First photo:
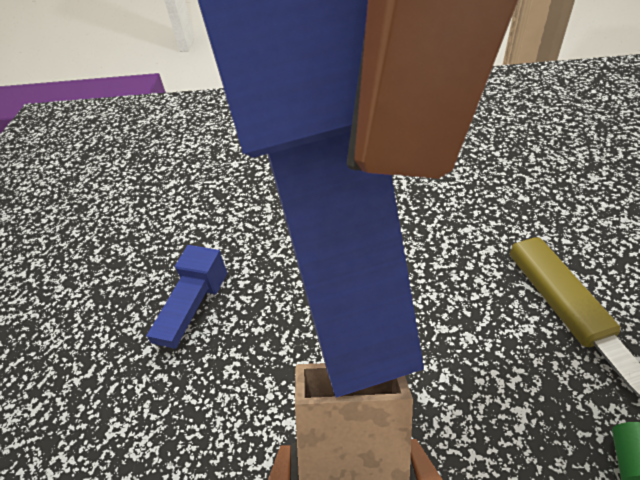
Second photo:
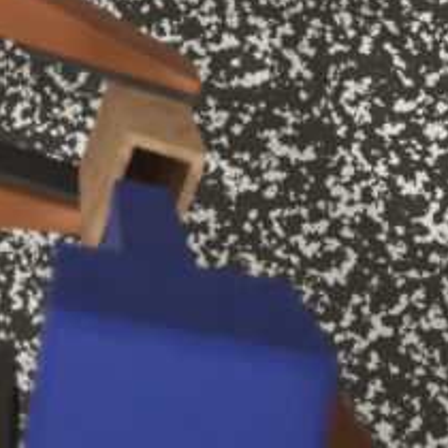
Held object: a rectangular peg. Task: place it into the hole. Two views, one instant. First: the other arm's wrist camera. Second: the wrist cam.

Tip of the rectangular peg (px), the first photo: (373, 369)
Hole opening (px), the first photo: (350, 380)
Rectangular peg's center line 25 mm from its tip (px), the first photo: (346, 245)
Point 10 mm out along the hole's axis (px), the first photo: (350, 331)
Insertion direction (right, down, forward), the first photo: [0.03, 0.95, 0.32]
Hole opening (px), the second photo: (144, 207)
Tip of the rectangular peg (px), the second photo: (132, 240)
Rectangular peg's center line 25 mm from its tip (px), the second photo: (142, 303)
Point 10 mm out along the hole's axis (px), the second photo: (150, 242)
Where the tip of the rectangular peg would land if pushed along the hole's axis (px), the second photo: (131, 231)
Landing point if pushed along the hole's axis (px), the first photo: (373, 381)
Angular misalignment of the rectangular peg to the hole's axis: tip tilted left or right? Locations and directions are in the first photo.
Right
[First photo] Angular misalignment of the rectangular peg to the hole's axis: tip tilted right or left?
Right
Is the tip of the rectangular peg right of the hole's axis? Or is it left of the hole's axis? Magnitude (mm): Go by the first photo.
4.1 mm right
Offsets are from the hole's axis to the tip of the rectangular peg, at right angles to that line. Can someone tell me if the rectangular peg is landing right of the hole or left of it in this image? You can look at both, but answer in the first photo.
It's landing right of it.
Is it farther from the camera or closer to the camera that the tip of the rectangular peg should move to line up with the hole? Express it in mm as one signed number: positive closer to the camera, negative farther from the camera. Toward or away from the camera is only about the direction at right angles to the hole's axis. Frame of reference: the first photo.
0.0
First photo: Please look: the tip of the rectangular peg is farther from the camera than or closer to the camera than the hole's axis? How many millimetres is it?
0.0 mm
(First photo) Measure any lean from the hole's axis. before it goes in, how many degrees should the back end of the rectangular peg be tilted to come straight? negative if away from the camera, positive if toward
-6°
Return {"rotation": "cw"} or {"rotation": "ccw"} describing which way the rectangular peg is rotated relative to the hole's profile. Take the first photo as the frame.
{"rotation": "ccw"}
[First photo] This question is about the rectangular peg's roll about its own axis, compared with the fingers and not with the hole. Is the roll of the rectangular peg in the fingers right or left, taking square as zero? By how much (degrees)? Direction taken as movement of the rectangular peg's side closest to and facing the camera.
11° left
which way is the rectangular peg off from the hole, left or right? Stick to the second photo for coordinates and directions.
left
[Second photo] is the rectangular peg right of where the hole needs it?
no
